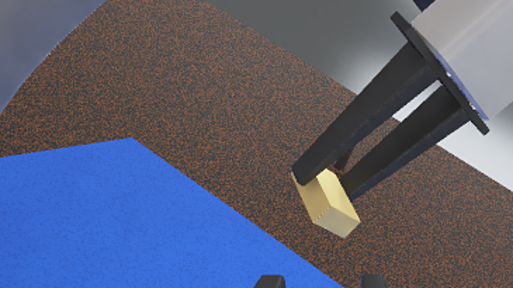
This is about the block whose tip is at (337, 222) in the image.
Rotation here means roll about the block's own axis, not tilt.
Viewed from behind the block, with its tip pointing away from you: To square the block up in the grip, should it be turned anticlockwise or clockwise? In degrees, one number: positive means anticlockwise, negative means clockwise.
6
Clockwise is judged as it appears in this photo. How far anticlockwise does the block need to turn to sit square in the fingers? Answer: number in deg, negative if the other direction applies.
-6
